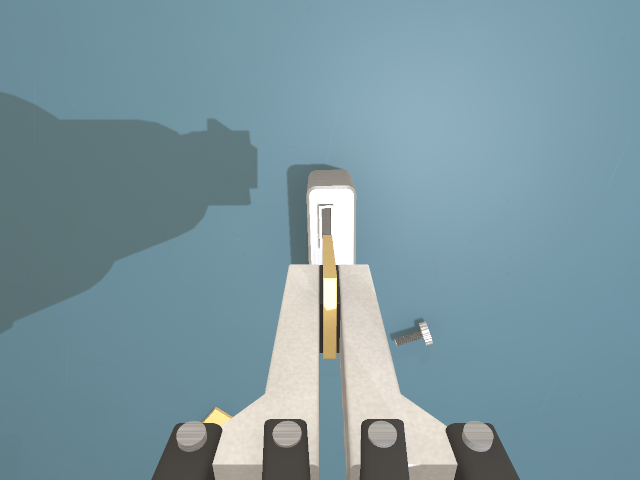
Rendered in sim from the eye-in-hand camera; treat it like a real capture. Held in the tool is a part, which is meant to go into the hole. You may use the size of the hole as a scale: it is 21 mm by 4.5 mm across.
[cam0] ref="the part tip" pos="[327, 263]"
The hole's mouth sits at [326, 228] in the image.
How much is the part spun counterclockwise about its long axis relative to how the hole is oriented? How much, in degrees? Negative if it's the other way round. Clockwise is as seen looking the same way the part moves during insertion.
-1

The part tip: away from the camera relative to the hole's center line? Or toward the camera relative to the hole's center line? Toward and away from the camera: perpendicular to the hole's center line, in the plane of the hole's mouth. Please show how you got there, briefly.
Leading end at [327, 263], hole at [326, 228]
Gap along the axis ≈ 72.4 mm
Pushed straight in, it lands at [325, 205]
Its miss has a component of 23.6 px toward the camera
Scale that way ≈ 1.95 px/mm
Offset = 23.6 / 1.95 = 12.1 mm
Answer: toward

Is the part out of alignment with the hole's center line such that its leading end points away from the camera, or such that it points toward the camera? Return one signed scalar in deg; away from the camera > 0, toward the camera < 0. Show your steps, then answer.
Leading end at [327, 263]
50 mm back along its center line: [329, 316]
If it were straight, that would be at [330, 345]
The difference has a component of 28.3 px toward the camera
At about 3.71 px/mm, that's 28.3 / 3.71 = 7.6 mm
Its tail end leans asin(7.6 / 50) = 9° that way, so its leading end points away from the camera
Answer: 9

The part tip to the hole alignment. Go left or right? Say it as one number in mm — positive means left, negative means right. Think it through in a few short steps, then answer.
Leading end at [327, 263], hole at [326, 228]
Gap along the axis ≈ 72.4 mm
Pushed straight in, it lands at [325, 205]
Its miss has a component of 0.6 px left
Scale that way ≈ 2.04 px/mm
Offset = 0.6 / 2.04 = 0.3 mm
Answer: -0.3

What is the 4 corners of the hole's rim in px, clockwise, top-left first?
[321, 208], [330, 208], [331, 248], [322, 248]

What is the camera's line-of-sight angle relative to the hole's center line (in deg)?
19°

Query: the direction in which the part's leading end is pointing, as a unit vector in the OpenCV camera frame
[0.00, -0.20, 0.98]
